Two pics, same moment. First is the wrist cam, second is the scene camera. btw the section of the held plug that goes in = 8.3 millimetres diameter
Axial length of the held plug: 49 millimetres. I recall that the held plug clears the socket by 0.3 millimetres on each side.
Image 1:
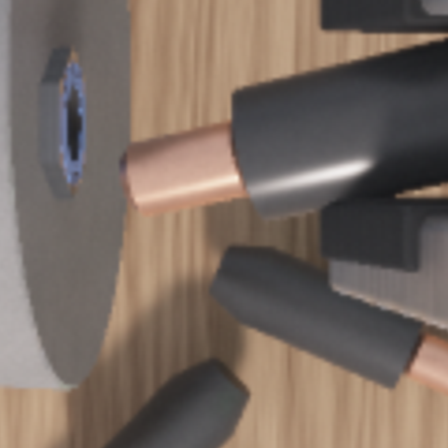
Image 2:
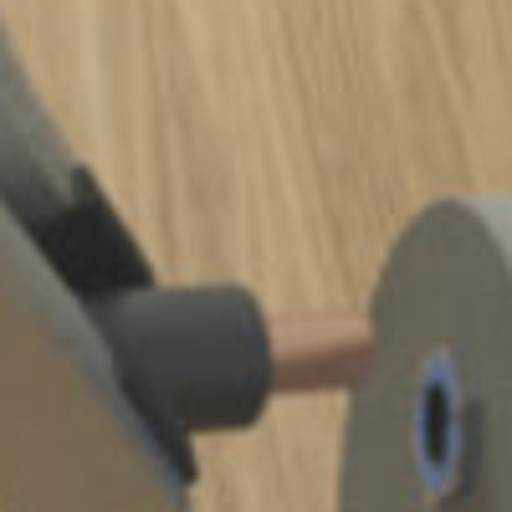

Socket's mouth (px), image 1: (73, 123)
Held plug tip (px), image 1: (128, 182)
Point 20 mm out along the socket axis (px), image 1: (253, 123)
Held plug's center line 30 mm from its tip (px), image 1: (404, 120)
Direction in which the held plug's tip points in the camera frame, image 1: [-0.89, 0.22, 0.40]
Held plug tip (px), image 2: (363, 347)
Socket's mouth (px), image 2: (436, 424)
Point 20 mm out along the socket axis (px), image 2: (236, 423)
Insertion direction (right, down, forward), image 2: [1.00, 0.00, 0.08]
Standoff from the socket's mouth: 7.0 mm
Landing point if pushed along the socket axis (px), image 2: (432, 347)
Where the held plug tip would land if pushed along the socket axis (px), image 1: (66, 181)
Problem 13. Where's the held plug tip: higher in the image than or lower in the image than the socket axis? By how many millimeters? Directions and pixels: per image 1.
Lower, 6.5 mm
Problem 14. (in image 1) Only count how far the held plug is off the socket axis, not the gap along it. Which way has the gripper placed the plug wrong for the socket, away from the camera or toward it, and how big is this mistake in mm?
Toward the camera, 4.1 mm.
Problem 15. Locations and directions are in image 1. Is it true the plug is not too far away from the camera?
Yes
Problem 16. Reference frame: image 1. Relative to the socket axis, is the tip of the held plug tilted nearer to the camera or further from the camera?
Further
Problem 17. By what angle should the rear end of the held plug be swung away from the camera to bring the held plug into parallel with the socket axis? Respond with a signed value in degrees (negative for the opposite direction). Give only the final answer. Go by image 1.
7
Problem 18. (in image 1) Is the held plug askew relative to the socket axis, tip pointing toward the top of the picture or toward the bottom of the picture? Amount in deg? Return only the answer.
Down, 13°
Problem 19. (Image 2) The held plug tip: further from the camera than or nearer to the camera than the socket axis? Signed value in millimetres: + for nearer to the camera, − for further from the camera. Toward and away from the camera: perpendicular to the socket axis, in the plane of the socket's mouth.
-1.6
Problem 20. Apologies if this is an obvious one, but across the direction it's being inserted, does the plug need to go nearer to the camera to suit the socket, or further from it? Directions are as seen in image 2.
nearer
